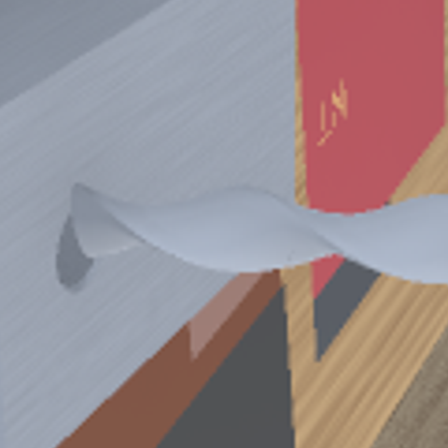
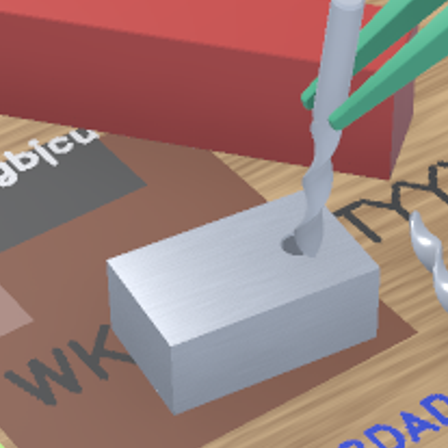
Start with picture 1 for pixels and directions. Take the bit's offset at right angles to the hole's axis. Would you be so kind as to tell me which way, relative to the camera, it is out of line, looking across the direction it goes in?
Toward the camera
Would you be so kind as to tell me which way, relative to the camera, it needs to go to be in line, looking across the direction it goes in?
Away from the camera
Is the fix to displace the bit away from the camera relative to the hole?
Yes
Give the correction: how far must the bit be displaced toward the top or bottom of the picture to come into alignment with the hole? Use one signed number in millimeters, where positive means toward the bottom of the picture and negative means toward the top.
+2.8 mm
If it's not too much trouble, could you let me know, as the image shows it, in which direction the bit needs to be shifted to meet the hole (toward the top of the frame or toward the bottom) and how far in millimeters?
Toward the bottom of the frame, 2.8 mm
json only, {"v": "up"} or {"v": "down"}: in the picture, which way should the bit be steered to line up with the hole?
{"v": "down"}
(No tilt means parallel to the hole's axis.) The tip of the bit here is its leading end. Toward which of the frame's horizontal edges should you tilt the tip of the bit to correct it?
Toward the top edge
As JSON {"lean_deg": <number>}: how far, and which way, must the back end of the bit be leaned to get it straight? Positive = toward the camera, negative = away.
{"lean_deg": -6}
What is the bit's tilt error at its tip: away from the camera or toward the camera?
The tip is off by 6° away from the camera.
